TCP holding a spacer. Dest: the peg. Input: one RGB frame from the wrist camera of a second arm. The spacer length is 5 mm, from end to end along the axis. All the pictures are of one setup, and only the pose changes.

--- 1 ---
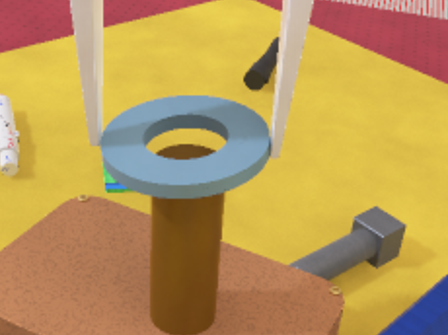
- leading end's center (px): [186, 150]

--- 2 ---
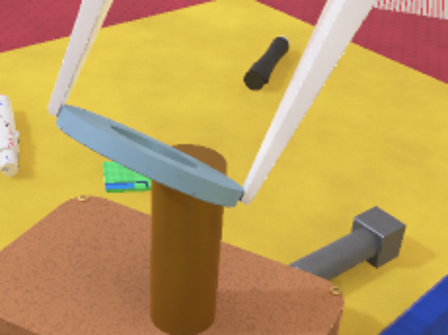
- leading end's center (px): [148, 164]

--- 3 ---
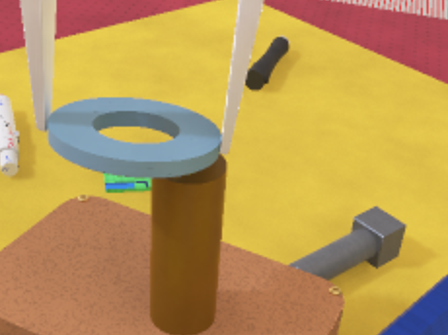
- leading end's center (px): [135, 142]

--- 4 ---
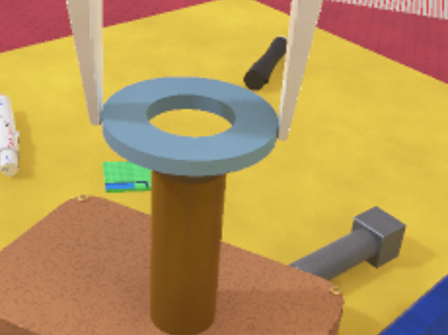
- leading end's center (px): [190, 130]

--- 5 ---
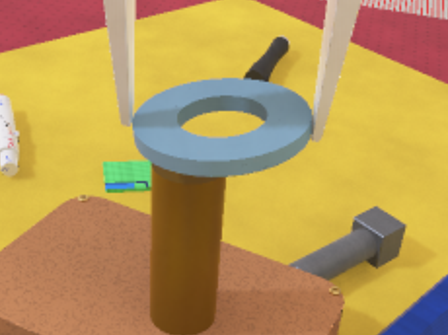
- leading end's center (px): [223, 131]

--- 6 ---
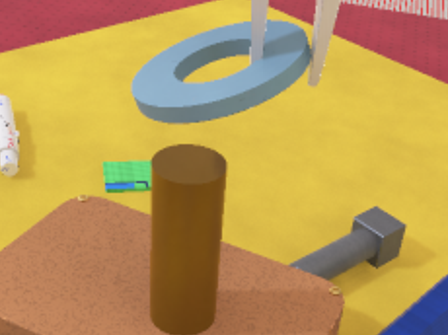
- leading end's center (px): [223, 76]

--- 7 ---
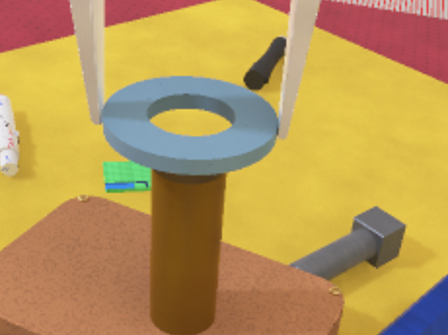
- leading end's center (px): [190, 129]

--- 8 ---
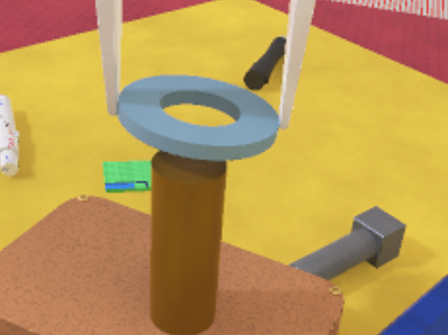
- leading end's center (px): [198, 122]
